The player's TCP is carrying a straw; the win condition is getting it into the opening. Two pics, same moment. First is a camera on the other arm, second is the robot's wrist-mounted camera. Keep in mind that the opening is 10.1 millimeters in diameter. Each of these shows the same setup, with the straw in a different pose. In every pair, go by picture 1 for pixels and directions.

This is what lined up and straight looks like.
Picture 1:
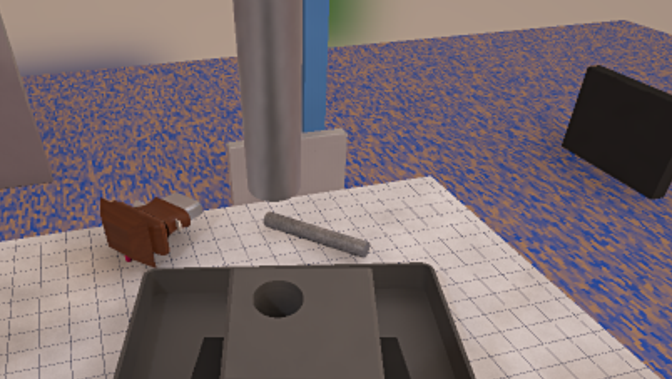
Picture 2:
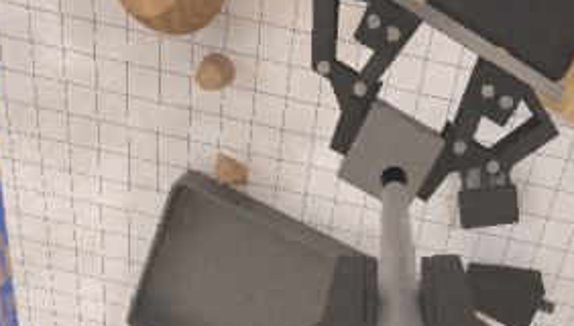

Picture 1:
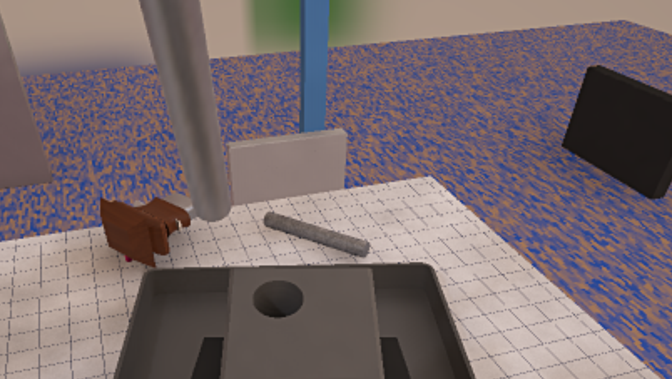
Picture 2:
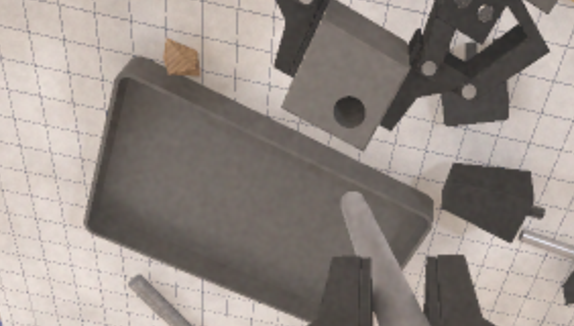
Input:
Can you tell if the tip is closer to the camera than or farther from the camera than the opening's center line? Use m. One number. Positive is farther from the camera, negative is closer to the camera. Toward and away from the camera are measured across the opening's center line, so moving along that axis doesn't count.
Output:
0.0275
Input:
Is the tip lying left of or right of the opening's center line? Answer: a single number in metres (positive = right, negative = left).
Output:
-0.0116
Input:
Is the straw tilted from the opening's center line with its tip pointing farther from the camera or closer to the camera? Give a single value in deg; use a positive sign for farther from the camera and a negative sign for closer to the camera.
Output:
16
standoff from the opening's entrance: 0.0021 m

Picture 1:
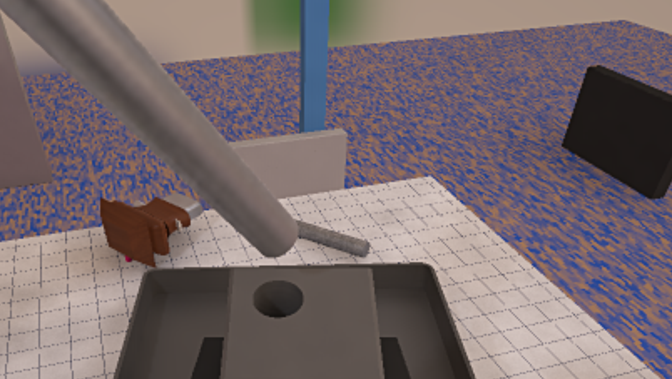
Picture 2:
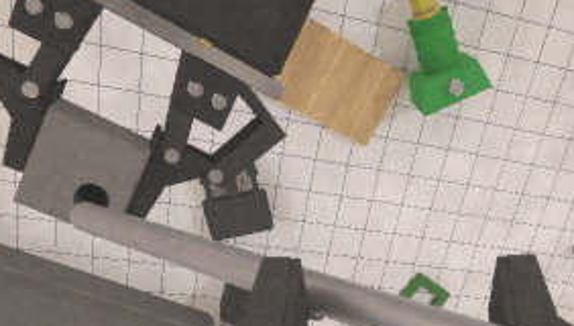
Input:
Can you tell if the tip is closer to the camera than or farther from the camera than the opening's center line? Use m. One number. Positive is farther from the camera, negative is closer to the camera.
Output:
0.0021
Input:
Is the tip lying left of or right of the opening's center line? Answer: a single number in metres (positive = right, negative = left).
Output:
0.0003
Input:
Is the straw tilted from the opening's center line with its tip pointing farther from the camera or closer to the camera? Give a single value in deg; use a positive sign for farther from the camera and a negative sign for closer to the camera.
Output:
15
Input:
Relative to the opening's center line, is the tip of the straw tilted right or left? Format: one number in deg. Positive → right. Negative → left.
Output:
28
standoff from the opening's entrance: 0.0135 m

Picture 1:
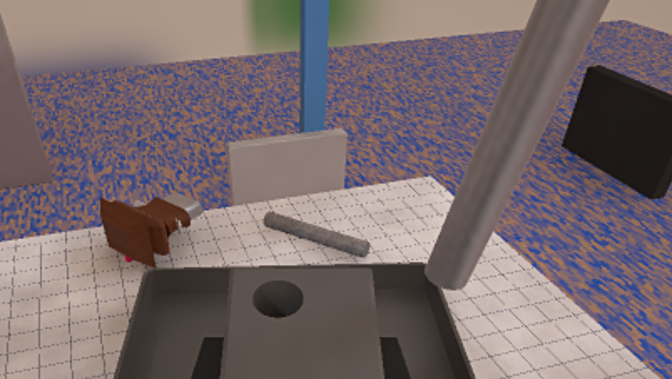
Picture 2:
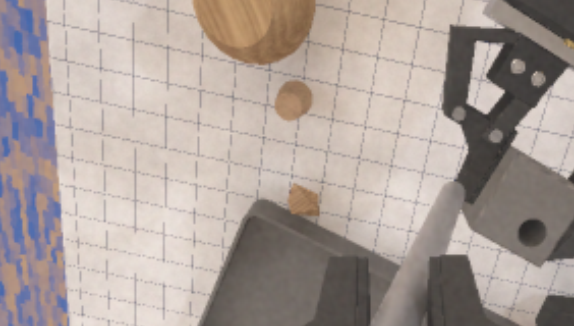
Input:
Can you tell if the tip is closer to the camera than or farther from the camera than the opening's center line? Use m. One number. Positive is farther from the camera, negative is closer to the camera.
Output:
0.0064
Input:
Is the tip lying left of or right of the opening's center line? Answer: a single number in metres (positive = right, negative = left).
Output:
0.0313
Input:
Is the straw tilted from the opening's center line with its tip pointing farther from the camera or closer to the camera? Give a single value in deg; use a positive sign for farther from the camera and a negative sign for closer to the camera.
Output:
-7
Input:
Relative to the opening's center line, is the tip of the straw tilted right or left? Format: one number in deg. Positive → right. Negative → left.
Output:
-8
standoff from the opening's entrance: 0.0051 m
